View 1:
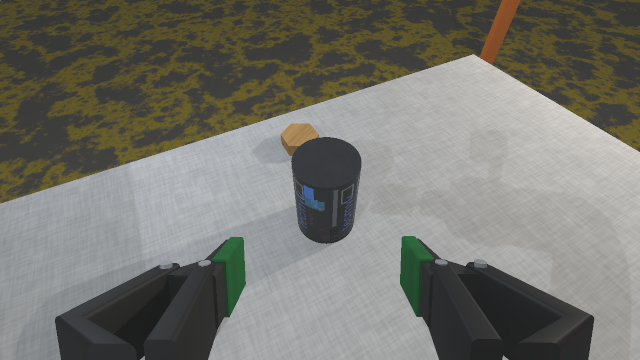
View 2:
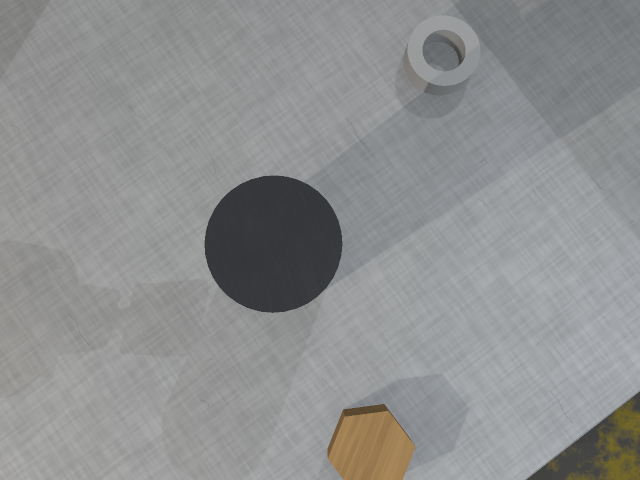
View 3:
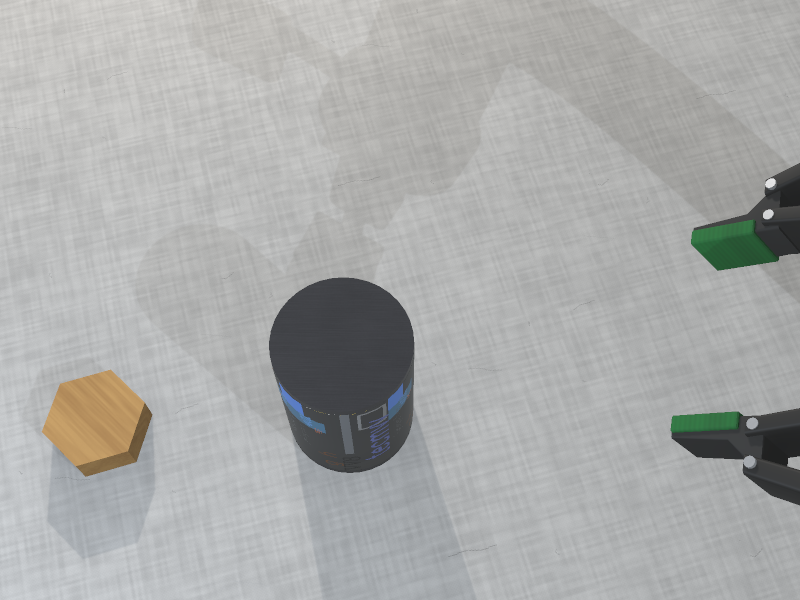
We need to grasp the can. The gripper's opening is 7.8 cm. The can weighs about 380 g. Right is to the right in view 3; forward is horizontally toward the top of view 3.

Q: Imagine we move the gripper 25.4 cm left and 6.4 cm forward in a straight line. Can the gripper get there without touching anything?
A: Yes.
